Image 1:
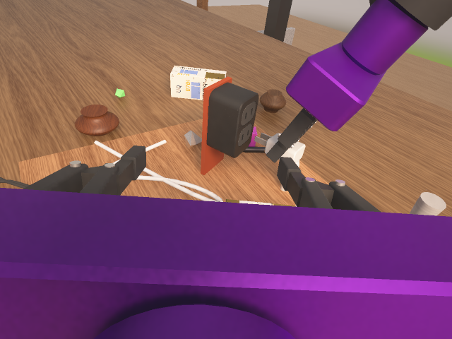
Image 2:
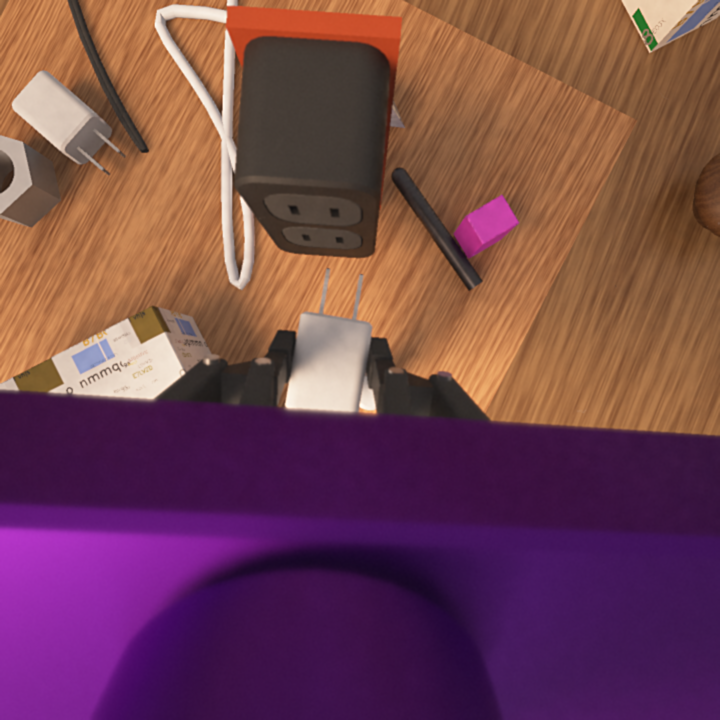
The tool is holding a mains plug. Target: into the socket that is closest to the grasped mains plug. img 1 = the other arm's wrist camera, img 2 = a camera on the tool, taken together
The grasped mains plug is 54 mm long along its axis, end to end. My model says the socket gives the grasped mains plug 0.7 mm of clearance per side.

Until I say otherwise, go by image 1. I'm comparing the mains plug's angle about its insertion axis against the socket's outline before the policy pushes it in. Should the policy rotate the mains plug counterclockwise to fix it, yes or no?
Yes.

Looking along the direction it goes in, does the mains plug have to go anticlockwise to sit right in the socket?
Yes

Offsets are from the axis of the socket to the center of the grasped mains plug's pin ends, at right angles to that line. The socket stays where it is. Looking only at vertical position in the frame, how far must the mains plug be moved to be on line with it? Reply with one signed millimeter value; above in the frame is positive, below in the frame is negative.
-4.1 mm

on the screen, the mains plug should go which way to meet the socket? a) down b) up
a

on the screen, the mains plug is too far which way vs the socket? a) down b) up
b

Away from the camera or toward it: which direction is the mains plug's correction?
Toward the camera.

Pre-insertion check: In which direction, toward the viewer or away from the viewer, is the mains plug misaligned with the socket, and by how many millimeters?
Away from the viewer, 8.3 mm

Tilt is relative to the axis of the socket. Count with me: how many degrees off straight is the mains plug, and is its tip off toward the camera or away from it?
5 degrees, away from the camera.
